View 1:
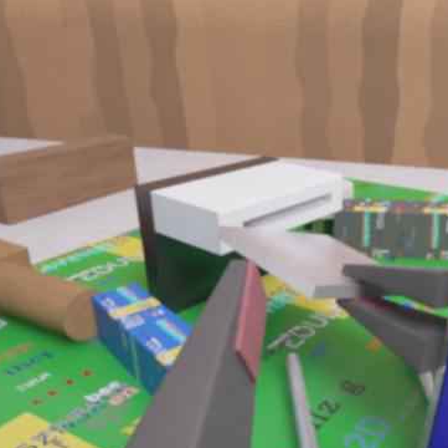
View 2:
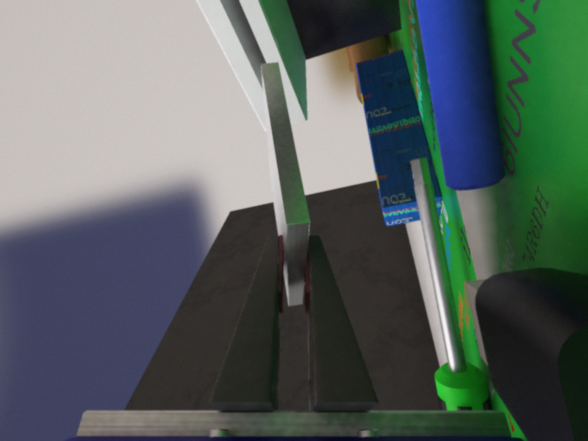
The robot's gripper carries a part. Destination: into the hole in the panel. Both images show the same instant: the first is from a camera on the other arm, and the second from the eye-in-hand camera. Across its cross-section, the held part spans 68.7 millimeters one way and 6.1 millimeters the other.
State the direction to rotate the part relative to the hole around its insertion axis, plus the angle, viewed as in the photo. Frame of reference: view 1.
counterclockwise, 19.0°

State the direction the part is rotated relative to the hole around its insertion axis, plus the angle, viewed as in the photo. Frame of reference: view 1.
clockwise, 19.0°

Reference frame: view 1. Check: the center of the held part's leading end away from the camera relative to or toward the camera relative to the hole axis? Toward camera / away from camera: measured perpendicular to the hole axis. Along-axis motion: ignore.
Toward

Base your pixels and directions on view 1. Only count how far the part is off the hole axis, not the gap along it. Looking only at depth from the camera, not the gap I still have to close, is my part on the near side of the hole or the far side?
It's on the near side.

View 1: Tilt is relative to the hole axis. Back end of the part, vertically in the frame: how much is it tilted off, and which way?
9.0°, down

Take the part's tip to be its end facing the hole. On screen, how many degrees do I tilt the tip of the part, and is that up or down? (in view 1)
9.0°, down

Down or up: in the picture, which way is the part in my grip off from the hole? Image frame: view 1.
down

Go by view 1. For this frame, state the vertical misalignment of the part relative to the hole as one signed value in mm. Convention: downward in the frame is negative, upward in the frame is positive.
-14.6 mm

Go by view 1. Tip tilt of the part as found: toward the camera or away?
As found, the tip is tilted 3.3° away from the camera.

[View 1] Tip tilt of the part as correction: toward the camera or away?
As correction, the tip should be tilted 3.3° toward the camera.
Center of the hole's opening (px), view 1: [291, 211]
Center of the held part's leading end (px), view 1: [277, 236]
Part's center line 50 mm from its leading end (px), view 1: [348, 277]
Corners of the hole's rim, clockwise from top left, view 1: [242, 221], [332, 191], [332, 202], [243, 234]
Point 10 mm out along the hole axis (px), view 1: [304, 214]
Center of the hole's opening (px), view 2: [244, 33]
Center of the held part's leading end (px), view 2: [273, 134]
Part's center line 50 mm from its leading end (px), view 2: [290, 238]
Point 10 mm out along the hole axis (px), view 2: [242, 47]
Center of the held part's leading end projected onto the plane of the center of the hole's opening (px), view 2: [275, 101]
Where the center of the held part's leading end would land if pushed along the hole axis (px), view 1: [245, 226]
